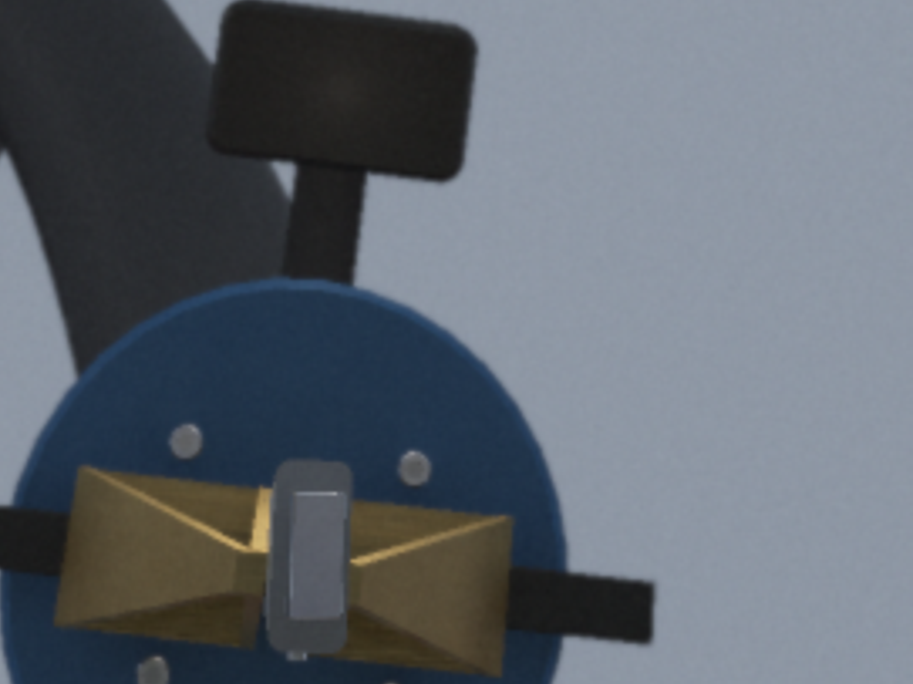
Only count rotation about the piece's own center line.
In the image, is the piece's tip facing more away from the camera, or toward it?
toward

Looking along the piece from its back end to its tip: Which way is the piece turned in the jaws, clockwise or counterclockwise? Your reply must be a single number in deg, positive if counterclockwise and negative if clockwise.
-5

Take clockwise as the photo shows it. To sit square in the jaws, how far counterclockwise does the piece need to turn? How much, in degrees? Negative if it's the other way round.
-5
